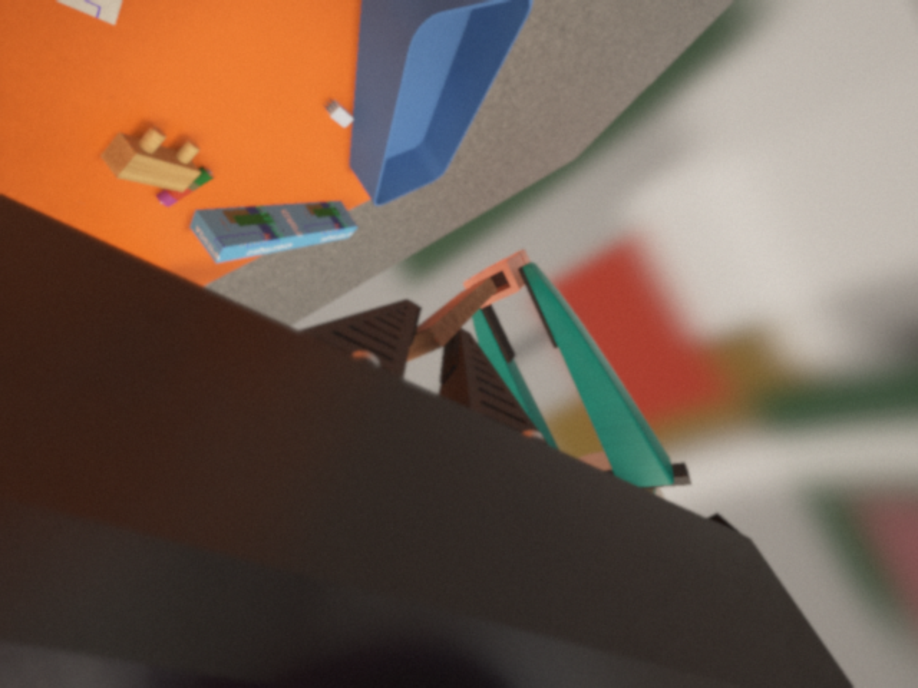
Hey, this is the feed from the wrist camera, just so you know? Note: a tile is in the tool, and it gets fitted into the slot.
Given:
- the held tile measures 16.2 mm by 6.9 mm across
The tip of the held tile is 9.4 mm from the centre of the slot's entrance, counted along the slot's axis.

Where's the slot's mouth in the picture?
(490, 286)
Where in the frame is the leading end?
(478, 291)
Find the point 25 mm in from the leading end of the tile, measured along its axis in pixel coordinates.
(457, 310)
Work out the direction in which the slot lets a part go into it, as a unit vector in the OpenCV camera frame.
[0.40, -0.40, 0.82]
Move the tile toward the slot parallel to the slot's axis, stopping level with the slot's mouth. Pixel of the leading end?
(485, 285)
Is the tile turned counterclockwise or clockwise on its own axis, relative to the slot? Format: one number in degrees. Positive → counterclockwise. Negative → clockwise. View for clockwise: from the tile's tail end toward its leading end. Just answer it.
1
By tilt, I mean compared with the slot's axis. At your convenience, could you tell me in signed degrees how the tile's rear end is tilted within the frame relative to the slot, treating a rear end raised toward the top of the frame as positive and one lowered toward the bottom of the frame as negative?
-2°
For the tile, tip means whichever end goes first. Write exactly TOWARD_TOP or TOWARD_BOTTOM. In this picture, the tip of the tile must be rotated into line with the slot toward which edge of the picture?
TOWARD_BOTTOM
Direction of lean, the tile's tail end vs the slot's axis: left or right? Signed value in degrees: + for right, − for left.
1
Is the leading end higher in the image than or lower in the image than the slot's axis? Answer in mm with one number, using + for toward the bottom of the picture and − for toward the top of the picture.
0
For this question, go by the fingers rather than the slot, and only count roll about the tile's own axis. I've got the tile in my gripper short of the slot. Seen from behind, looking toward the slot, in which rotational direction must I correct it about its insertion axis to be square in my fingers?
Counter-clockwise
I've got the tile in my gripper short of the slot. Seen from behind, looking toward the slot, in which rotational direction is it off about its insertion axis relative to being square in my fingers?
Clockwise
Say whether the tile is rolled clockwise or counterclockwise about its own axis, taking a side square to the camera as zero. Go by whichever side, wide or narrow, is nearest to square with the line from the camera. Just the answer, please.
Clockwise
